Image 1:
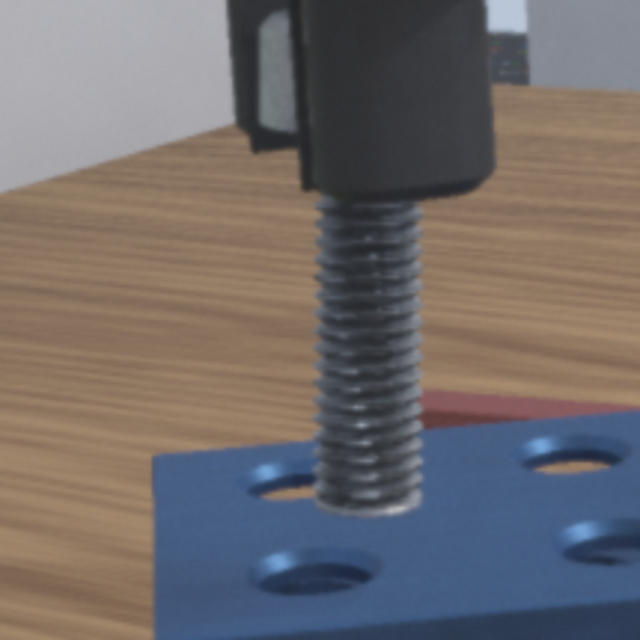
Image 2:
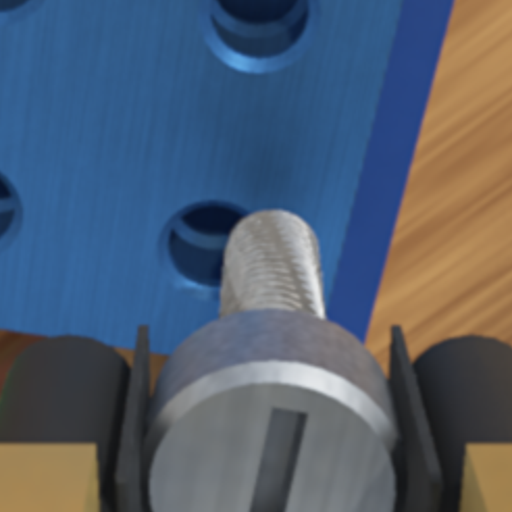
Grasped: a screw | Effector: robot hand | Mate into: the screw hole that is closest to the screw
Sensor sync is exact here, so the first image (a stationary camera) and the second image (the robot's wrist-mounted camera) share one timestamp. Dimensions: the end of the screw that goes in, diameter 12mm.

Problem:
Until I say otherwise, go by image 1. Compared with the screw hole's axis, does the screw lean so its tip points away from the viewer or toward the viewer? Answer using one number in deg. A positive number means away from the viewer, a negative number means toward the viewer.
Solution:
-2.9
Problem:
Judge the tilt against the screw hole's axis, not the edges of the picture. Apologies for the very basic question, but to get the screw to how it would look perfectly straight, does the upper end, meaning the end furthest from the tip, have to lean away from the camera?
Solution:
No
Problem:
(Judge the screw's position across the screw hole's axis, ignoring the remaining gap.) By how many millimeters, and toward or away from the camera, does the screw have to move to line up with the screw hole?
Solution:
6.5 mm away from the camera.
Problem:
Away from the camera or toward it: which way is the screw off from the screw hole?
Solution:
toward
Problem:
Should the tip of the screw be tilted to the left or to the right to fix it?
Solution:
The tip should be tilted to the right.
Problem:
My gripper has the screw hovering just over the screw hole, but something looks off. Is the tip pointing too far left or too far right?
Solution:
Too far left.
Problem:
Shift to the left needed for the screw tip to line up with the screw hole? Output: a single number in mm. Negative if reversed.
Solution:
6.3
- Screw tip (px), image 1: (367, 505)
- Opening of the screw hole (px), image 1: (314, 570)
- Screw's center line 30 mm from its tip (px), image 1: (368, 230)
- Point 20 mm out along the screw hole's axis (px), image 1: (300, 396)
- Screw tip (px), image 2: (272, 251)
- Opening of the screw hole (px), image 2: (213, 251)
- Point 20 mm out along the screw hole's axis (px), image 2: (210, 326)
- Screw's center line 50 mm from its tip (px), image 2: (271, 471)
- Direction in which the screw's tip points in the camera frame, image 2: [0.03, -0.30, 0.95]
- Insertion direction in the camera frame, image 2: [0.00, -0.38, 0.93]
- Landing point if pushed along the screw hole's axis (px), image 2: (269, 220)
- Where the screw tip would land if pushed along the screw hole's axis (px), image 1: (373, 586)
